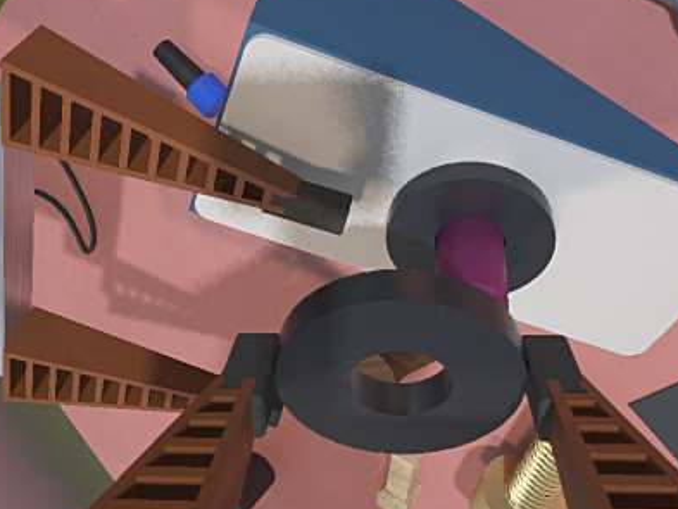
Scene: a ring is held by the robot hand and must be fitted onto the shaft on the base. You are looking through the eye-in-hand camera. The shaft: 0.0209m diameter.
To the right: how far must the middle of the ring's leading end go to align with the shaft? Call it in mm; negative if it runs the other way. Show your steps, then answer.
Leading end at x=399, y=352, shaft at x=471, y=308
Gap along the axis ≈ 43.3 mm
Pushed straight on, it lands at x=407, y=216
Its miss has a component of 65.0 px to the left
Scale that way ≈ 3.69 px/mm
Offset = 65.0 / 3.69 = 17.6 mm
Final answer: 17.6

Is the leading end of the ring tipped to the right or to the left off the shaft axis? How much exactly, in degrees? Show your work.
Leading end at x=399, y=352
10 mm back along its center line: x=399, y=391
If it were straight, that would be at x=397, y=391
The difference has a component of 2.7 px to the right
At about 4.85 px/mm, that's 2.7 / 4.85 = 0.6 mm
Its back end leans asin(0.6 / 10) = 3° that way, so its leading end points to the left
Final answer: 3° left

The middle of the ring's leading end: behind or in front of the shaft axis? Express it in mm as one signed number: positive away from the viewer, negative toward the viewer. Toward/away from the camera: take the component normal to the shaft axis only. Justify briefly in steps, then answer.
Leading end at x=399, y=352, shaft at x=471, y=308
Gap along the axis ≈ 43.3 mm
Pushed straight on, it lands at x=407, y=216
Its miss has a component of 90.0 px toward the viewer
Scale that way ≈ 2.56 px/mm
Offset = 90.0 / 2.56 = 35.2 mm
Final answer: -35.2

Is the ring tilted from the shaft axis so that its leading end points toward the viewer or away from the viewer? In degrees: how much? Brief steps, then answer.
Leading end at x=399, y=352
10 mm back along its center line: x=399, y=391
If it were straight, that would be at x=397, y=391
The difference has a component of 0.1 px toward the viewer
At about 2.9 px/mm, that's 0.1 / 2.9 = 0.0 mm
Its back end leans asin(0.0 / 10) = 0° that way
Final answer: 0°

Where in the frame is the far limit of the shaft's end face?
x=470, y=331

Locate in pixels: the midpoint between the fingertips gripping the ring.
x=399, y=351

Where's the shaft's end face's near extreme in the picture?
x=472, y=283

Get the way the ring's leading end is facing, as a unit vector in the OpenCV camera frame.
[0.05, -0.61, 0.79]
